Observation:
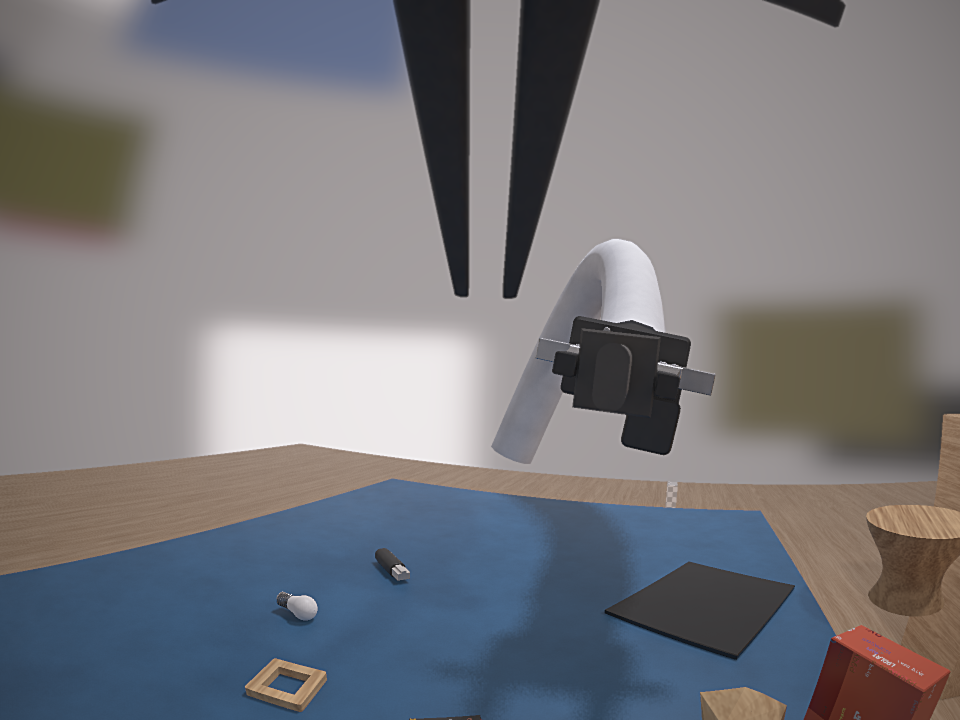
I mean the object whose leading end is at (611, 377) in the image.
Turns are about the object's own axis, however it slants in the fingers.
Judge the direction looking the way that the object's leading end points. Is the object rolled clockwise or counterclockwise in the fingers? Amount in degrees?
clockwise, 5°
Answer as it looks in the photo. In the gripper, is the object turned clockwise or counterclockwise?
counterclockwise
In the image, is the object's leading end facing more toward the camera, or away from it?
toward
